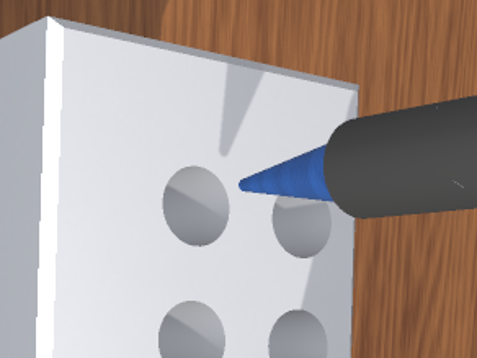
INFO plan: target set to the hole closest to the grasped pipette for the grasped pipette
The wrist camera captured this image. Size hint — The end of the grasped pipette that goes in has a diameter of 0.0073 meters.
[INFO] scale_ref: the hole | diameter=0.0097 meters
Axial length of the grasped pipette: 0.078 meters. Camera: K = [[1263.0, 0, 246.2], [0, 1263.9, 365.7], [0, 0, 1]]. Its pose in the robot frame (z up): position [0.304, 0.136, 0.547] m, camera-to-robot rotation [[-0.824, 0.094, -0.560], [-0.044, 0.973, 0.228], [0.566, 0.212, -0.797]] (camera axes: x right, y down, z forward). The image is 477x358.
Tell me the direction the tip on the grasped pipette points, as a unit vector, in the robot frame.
[0.03, 0.18, -0.98]

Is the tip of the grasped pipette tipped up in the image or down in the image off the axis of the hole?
up

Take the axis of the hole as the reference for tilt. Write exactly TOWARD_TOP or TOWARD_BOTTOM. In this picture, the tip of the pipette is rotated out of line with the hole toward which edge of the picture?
TOWARD_TOP

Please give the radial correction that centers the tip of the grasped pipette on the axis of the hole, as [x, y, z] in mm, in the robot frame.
[2.7, 1.7, 0.5]
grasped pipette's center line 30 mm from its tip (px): (421, 160)
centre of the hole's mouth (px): (196, 206)

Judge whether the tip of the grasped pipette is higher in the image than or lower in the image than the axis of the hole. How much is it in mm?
higher, 1 mm

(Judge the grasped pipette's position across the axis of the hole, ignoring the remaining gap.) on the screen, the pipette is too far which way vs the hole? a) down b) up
b
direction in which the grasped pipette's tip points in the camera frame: [-0.59, -0.03, 0.81]

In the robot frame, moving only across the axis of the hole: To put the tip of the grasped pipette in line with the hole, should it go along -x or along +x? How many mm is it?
+x, 3 mm
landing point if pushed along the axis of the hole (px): (214, 191)
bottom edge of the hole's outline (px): (204, 245)
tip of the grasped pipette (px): (243, 185)

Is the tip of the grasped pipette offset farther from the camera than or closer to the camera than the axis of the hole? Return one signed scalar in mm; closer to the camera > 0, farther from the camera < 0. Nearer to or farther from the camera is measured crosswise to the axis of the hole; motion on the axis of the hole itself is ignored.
-3
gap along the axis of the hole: 6 mm
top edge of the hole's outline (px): (188, 166)
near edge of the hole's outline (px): (163, 212)
